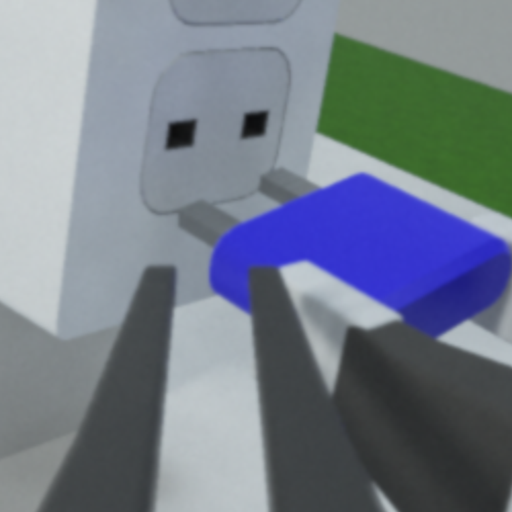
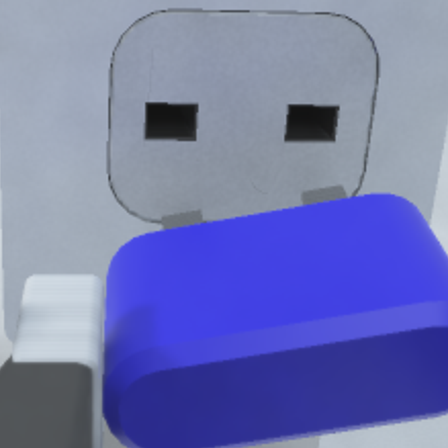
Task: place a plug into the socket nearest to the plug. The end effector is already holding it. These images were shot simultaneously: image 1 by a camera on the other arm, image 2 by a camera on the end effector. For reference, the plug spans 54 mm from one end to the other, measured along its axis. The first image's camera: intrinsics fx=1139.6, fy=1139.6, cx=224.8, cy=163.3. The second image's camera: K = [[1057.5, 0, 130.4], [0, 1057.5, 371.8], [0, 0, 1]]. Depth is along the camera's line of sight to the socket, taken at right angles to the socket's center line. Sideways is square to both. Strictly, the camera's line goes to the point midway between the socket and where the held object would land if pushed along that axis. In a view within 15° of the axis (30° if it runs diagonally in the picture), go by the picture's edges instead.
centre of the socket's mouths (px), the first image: (219, 129)
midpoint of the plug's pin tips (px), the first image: (229, 194)
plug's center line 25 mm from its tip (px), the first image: (317, 243)
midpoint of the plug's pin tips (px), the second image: (252, 211)
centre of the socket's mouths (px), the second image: (241, 122)
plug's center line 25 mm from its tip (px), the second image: (270, 280)
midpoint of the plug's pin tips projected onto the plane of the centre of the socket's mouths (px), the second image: (248, 203)
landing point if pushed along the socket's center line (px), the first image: (216, 188)

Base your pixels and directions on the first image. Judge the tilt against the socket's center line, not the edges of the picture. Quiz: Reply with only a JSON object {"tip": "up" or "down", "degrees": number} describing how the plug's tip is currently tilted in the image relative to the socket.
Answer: {"tip": "up", "degrees": 4}

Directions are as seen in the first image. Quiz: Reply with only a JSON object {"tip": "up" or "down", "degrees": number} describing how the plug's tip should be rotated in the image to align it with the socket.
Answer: {"tip": "down", "degrees": 4}

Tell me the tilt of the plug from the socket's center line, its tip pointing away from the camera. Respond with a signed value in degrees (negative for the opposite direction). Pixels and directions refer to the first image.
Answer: +3

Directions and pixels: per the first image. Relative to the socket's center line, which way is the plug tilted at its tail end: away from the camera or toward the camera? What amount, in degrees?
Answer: toward, 3 degrees

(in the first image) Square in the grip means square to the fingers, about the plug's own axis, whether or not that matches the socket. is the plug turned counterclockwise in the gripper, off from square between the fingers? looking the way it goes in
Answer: yes

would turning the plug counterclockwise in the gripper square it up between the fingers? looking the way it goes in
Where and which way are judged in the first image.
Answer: no

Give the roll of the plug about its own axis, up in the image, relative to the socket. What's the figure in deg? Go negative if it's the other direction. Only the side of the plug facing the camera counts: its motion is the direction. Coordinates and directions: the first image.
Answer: -13

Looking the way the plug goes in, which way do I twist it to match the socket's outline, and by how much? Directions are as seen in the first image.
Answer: Clockwise, 13°

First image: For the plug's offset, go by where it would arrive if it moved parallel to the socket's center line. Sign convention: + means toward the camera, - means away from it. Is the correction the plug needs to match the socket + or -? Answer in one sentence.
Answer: The correction is +.

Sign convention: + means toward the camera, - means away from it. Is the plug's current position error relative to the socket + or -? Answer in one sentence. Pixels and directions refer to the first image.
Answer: The error is -.
